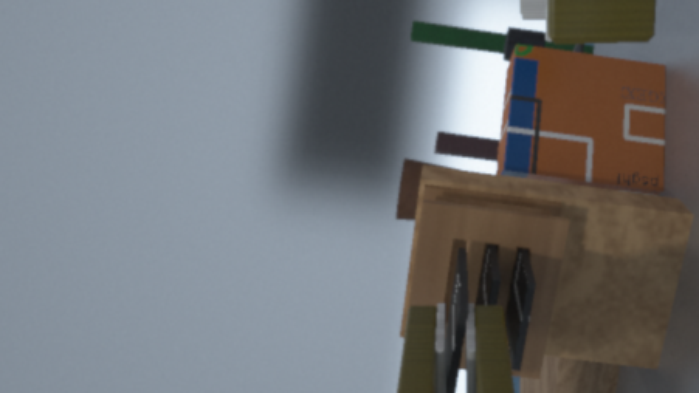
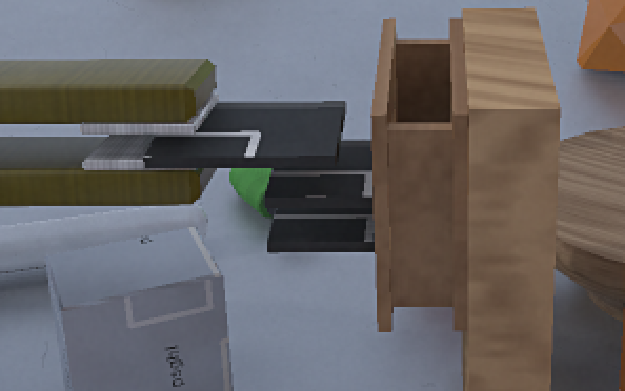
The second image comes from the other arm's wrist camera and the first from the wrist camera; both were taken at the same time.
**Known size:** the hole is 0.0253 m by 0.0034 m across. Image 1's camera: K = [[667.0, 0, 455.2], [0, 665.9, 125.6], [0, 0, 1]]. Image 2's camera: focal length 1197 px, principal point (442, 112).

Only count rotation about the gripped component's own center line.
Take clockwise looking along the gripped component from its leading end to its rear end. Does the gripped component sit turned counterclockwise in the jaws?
Yes
